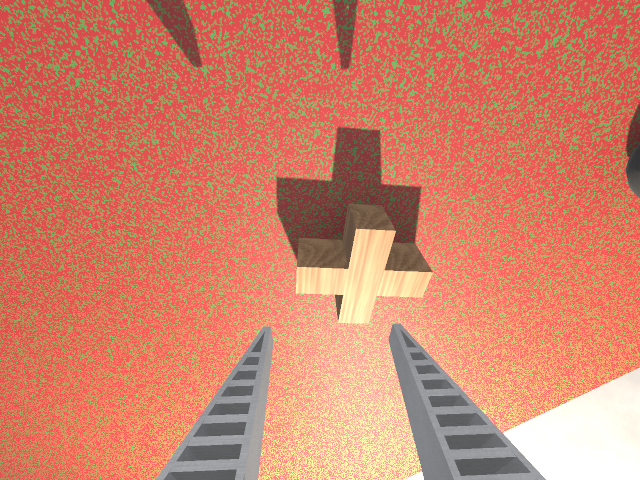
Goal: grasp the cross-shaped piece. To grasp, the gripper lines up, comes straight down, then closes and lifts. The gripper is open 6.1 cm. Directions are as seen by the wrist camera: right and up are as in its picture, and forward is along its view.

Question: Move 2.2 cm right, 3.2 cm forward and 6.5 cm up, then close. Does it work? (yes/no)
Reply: yes

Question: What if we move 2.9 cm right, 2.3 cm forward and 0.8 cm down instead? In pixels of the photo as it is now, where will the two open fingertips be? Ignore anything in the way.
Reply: [328, 333] and [427, 330]

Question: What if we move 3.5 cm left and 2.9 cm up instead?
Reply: [204, 277] and [323, 275]

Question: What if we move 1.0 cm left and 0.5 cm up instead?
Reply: [252, 324] and [371, 321]

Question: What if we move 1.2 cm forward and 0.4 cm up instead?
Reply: [276, 319] and [384, 316]

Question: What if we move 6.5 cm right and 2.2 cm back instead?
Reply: [414, 354] and [554, 350]

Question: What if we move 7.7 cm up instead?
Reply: [272, 184] and [390, 184]

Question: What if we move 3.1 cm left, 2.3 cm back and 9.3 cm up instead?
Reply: [186, 133] and [332, 133]
